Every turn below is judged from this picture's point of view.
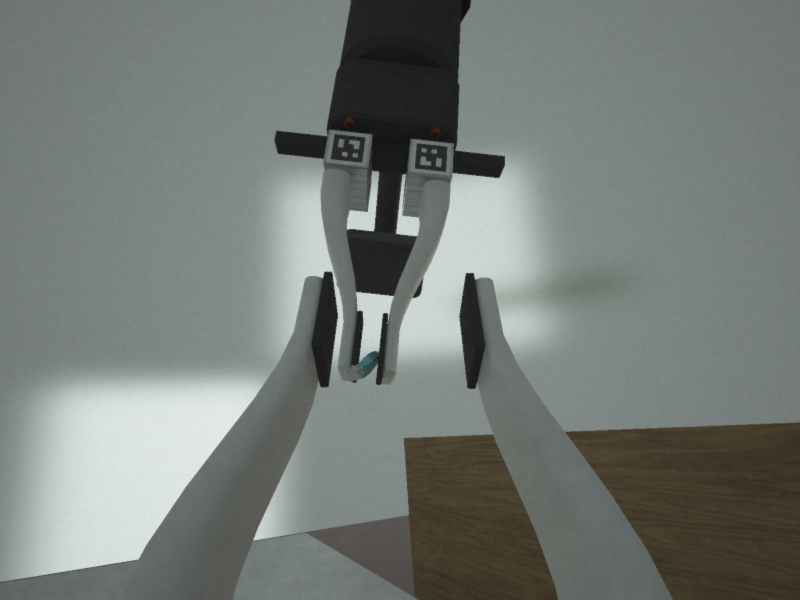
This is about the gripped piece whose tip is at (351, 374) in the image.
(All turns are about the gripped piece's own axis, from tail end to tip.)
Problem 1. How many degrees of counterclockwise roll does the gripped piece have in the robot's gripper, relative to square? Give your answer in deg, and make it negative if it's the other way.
-26
